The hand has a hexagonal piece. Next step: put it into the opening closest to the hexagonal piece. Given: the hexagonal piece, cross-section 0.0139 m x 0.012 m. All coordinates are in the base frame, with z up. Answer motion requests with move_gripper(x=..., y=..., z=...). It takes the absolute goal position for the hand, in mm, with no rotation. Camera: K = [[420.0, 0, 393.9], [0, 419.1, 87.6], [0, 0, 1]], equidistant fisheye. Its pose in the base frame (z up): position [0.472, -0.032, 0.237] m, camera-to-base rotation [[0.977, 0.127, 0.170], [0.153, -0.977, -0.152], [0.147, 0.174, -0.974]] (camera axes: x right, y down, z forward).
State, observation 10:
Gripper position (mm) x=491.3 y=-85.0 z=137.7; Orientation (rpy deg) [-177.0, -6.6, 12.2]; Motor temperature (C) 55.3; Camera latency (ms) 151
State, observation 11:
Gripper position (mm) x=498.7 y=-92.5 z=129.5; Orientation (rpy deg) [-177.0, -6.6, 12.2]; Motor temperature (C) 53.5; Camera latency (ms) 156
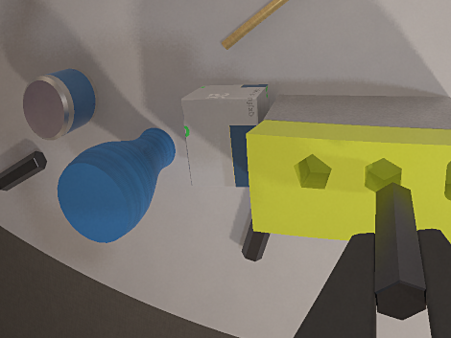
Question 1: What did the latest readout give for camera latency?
156 ms

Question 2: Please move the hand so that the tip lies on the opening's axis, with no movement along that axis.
move_gripper(x=493.9, y=-91.6, z=128.7)
